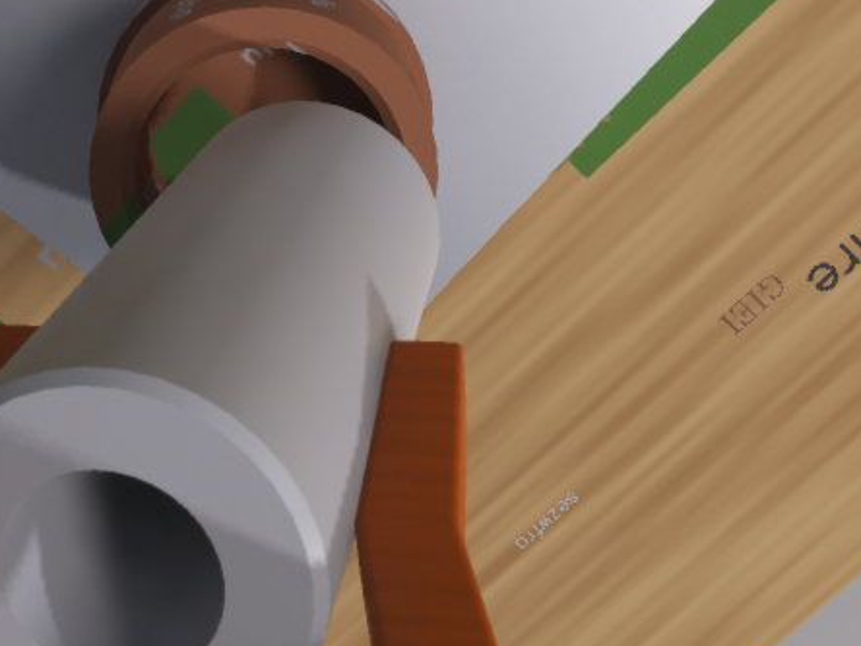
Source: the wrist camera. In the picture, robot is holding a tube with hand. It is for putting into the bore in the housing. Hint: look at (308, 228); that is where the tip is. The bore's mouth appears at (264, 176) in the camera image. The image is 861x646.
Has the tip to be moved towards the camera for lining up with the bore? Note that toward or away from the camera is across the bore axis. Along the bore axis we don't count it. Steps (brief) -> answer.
Tip at (308, 228), bore at (264, 176)
Gap along the axis ≈ 11.7 mm
Pushed straight in, it lands at (307, 198)
Its miss has a component of 23.0 px away from the camera
Scale that way ≈ 5.91 px/mm
Offset = 23.0 / 5.91 = 3.9 mm
Answer: Yes
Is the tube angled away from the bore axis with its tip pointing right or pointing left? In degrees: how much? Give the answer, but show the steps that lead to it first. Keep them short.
Tip at (308, 228)
50 mm back along its center line: (220, 383)
If it were straight, that would be at (317, 401)
The difference has a component of 97.1 px left
At about 8.66 px/mm, that's 97.1 / 8.66 = 11.2 mm
Its rear end leans asin(11.2 / 50) = 13° that way, so its tip points right
Answer: Right, 13°
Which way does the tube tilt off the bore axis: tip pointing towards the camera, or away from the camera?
Away
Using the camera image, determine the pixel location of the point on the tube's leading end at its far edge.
(308, 349)
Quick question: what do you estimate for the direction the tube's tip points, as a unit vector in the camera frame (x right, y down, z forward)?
[0.18, -0.21, 0.96]
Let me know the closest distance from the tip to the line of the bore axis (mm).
7.8 mm
